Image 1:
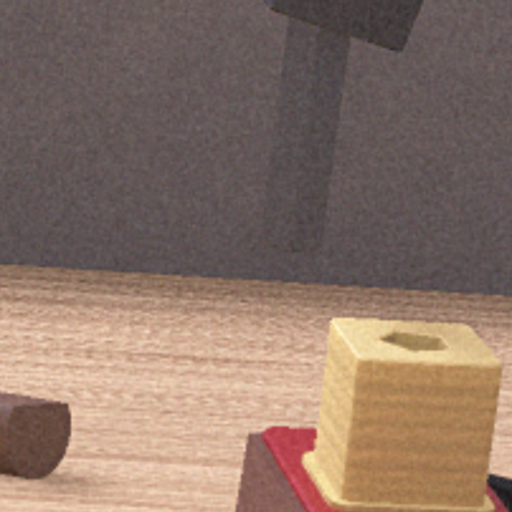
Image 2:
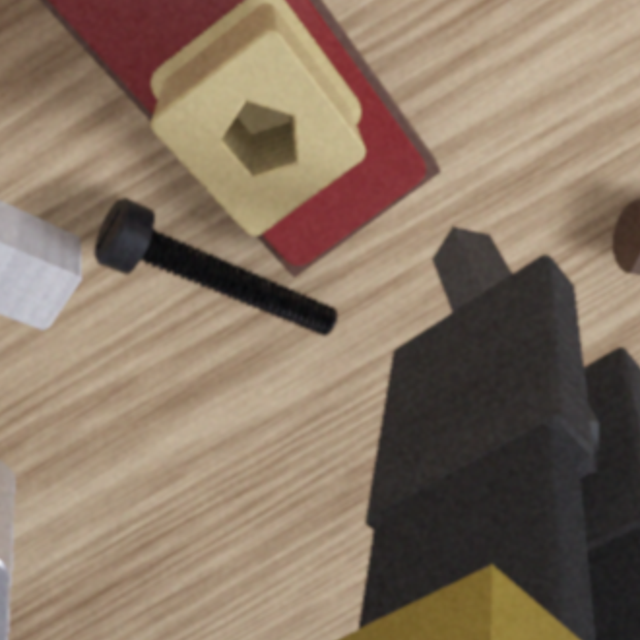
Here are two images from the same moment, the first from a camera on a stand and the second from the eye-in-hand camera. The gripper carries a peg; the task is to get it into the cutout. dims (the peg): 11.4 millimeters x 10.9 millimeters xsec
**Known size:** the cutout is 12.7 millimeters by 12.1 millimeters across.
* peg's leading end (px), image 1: (290, 243)
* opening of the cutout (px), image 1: (415, 340)
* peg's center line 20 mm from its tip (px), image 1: (304, 140)
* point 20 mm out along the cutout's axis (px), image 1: (430, 231)
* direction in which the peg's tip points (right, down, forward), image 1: [-0.10, 0.93, 0.36]
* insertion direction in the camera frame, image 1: [-0.09, 0.95, 0.29]
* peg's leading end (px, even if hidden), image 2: (463, 254)
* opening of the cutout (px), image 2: (262, 140)
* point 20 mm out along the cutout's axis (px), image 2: (264, 180)
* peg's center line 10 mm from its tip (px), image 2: (473, 274)
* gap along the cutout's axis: 7.1 mm
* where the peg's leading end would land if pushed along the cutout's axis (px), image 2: (456, 239)
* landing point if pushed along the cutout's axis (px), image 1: (285, 280)
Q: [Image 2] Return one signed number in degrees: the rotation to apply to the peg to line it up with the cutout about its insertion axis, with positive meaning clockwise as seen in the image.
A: 5.0
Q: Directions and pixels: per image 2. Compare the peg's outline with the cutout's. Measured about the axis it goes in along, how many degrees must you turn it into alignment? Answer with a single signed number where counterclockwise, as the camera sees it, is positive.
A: -5.0 degrees
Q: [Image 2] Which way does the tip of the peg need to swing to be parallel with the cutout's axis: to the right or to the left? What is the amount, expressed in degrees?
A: 1.3° left
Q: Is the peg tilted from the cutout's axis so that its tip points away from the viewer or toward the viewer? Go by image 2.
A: away
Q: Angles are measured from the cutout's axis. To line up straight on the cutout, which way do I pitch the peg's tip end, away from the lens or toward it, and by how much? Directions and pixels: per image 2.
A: Toward the lens, 3.6°
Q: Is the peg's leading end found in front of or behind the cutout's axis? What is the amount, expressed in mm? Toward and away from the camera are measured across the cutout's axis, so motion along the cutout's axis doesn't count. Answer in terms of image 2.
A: 27.5 mm behind
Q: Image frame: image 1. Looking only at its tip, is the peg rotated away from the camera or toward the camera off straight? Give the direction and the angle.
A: Away from the camera, 3.7°
